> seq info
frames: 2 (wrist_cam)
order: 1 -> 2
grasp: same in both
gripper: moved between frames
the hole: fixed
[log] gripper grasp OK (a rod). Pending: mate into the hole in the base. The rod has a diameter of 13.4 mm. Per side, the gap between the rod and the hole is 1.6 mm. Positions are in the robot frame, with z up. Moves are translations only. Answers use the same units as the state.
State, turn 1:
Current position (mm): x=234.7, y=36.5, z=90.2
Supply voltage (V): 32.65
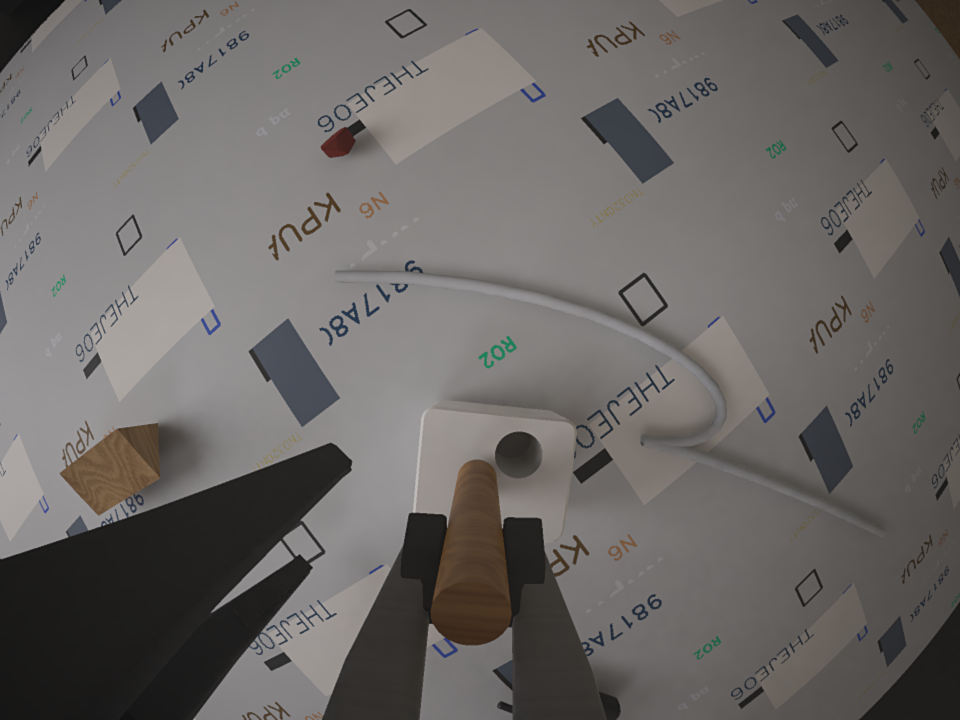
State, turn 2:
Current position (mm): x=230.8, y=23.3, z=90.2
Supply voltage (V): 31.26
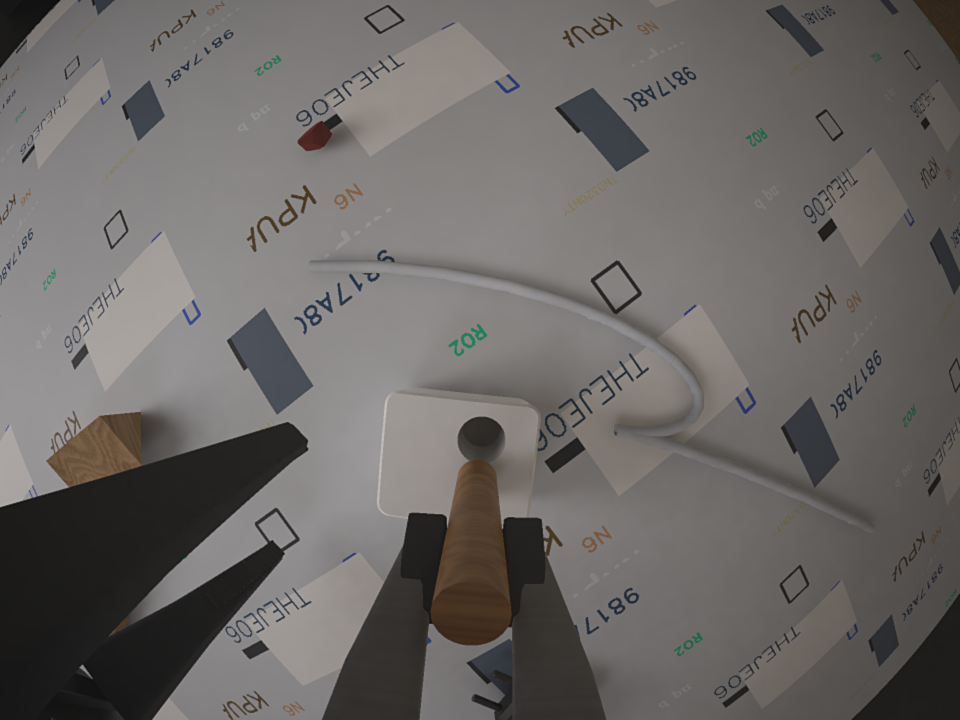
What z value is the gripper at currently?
90.2
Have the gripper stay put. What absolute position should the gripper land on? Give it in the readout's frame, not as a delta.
x=230.8, y=23.3, z=90.2
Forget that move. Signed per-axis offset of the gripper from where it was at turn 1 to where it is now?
x=-3.9, y=-13.2, z=0.0
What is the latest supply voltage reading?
31.26 V
